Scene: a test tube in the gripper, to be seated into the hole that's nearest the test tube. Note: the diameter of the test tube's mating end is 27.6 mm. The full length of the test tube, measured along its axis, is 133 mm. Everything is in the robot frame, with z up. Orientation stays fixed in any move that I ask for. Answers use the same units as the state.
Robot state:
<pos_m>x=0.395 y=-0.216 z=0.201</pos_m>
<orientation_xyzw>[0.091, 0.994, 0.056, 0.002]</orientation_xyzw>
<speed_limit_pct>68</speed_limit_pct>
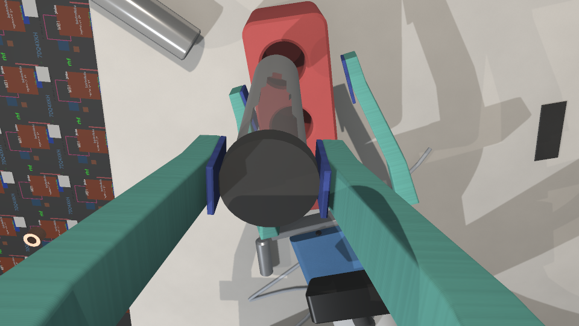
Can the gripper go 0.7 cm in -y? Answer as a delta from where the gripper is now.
x=0.000 y=-0.007 z=0.000
